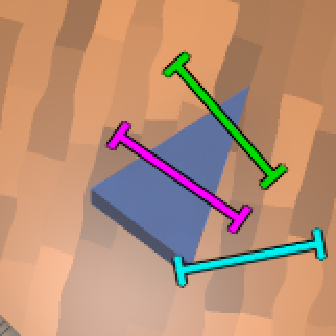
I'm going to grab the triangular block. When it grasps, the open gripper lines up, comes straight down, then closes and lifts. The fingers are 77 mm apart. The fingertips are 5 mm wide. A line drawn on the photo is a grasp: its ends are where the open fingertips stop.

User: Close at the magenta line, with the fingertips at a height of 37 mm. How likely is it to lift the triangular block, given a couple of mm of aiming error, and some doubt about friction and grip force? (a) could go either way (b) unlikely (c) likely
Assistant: c
